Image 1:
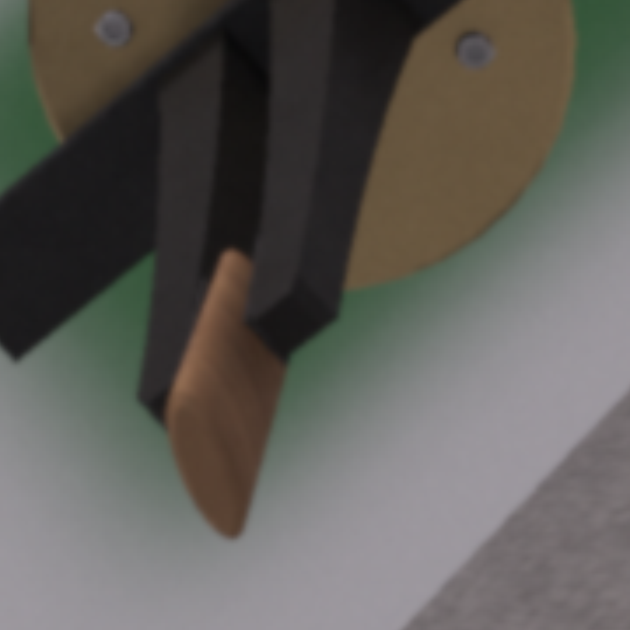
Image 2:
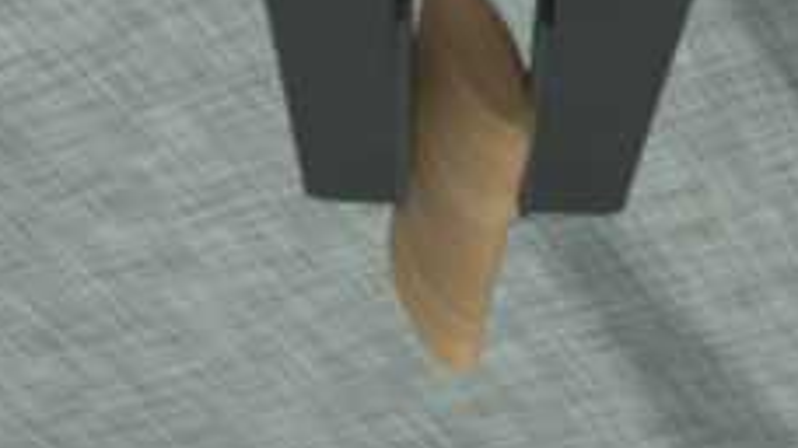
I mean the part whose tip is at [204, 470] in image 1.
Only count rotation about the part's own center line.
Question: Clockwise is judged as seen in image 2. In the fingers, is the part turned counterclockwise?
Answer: Yes
